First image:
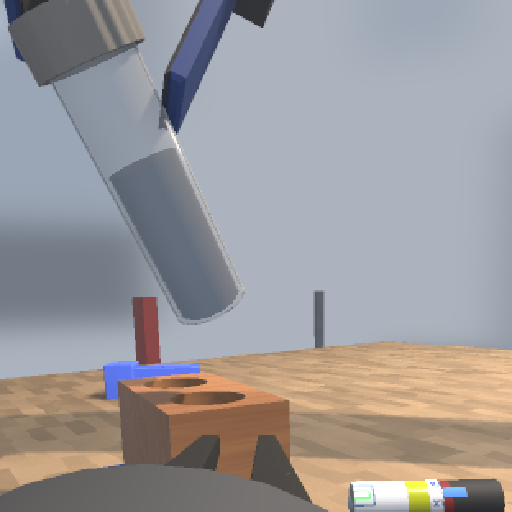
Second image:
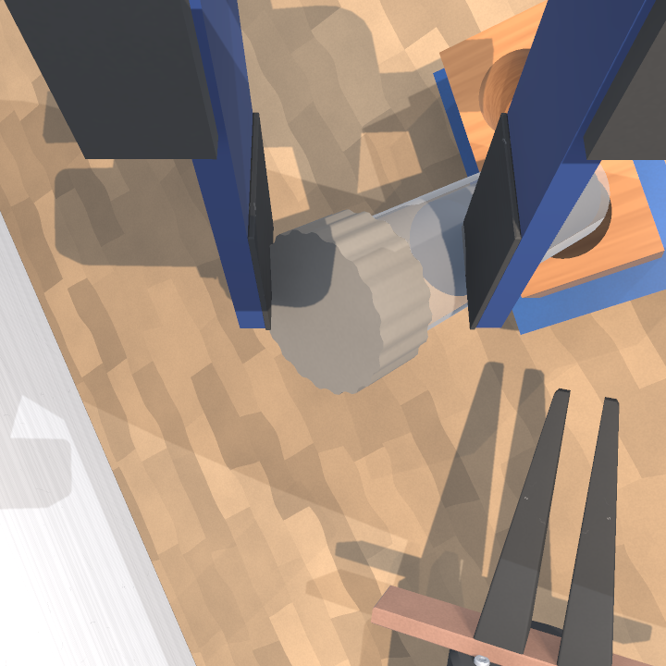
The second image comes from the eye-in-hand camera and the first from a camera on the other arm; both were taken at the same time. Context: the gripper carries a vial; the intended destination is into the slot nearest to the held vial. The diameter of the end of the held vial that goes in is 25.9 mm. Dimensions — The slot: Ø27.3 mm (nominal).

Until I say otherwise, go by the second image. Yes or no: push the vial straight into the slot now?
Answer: No. Swing the vial's back end 23° right and 20° toward the top of the picture, pivoting on its leading end. Move the vial 3.1 mm left and 2.4 mm toward the bottom of the picture. Then push it straight in.
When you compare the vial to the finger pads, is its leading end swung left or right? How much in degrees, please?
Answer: right, 44°
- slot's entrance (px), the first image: (207, 397)
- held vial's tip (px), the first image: (211, 306)
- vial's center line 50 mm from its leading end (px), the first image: (143, 166)
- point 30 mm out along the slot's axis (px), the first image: (203, 314)
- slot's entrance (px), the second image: (564, 214)
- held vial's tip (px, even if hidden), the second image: (564, 191)
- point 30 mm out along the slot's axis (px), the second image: (552, 202)
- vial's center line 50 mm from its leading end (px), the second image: (451, 247)
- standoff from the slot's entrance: 32.5 mm
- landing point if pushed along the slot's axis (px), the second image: (575, 205)
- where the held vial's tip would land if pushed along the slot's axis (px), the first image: (215, 396)
